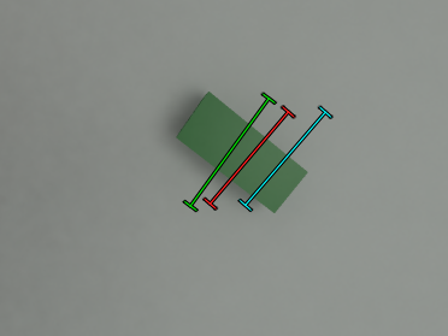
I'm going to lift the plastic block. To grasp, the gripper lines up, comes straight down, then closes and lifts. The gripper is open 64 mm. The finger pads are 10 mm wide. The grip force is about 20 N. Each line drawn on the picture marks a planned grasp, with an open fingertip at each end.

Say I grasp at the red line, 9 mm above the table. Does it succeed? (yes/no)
yes
